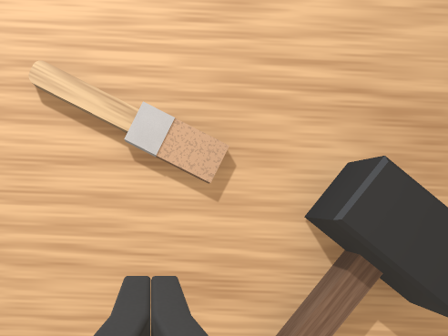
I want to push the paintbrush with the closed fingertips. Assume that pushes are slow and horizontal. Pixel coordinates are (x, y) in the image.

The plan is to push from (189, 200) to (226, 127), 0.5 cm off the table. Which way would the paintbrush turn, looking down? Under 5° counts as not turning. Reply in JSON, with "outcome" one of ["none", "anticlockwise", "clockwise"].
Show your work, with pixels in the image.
In the image, it goes mostly up.
The center of mass is at (135, 123).
The push's line passes right of the center of mass.
Pushing up, right of the center of mass, turns it counterclockwise.
Answer: {"outcome": "anticlockwise"}
